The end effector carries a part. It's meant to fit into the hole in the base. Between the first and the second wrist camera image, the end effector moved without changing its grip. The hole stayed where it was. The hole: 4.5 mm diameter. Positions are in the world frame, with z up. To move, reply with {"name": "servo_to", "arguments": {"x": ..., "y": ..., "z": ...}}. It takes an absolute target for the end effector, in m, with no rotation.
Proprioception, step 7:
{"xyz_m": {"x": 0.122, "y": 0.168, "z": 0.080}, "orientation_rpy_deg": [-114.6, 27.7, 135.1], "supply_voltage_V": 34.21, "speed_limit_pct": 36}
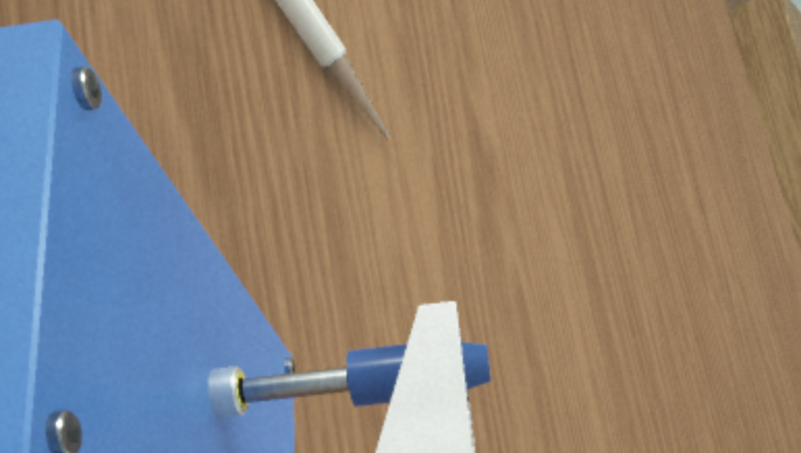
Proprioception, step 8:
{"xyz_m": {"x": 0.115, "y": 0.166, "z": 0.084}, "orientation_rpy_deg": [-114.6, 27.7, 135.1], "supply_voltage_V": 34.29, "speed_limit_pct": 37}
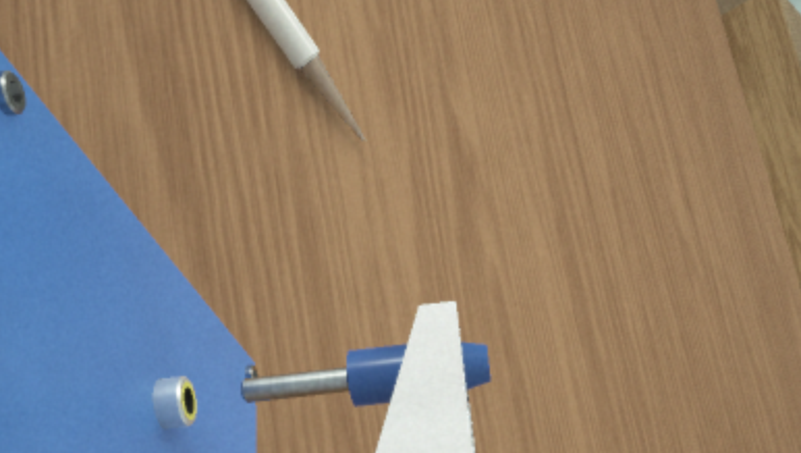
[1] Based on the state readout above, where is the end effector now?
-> {"x": 0.115, "y": 0.166, "z": 0.084}
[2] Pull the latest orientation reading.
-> [-114.6, 27.7, 135.1]
